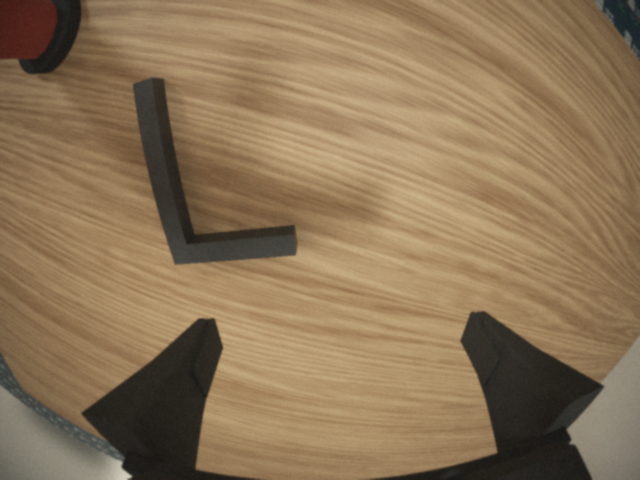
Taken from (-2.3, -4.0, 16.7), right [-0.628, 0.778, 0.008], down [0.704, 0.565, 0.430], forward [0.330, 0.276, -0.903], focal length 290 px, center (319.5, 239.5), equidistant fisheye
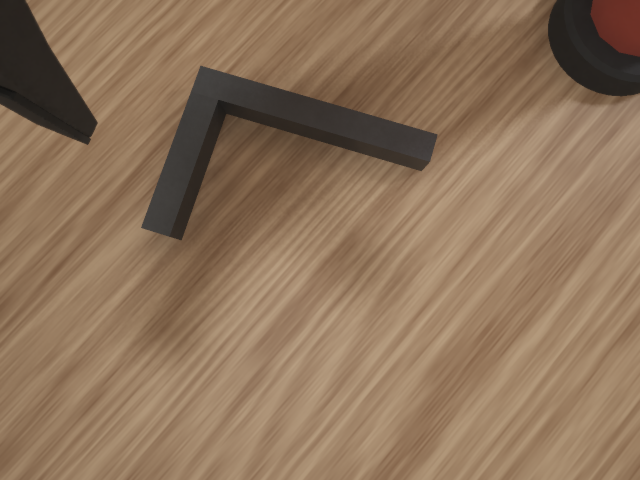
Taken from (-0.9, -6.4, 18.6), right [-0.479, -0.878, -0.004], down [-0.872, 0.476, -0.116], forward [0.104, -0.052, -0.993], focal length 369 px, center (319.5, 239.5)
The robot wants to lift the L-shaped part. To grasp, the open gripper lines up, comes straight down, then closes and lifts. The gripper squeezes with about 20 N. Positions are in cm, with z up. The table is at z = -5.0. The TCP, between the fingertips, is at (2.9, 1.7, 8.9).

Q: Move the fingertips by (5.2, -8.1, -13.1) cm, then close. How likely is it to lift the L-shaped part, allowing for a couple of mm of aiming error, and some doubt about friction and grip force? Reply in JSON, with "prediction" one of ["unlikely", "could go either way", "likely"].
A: {"prediction": "likely"}
